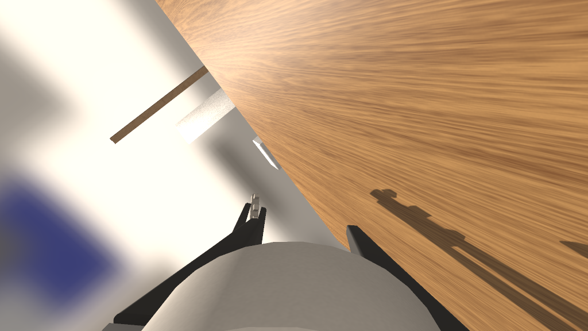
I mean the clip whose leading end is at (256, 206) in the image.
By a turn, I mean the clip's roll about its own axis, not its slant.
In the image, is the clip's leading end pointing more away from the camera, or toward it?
toward
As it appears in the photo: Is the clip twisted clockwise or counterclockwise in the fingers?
counterclockwise
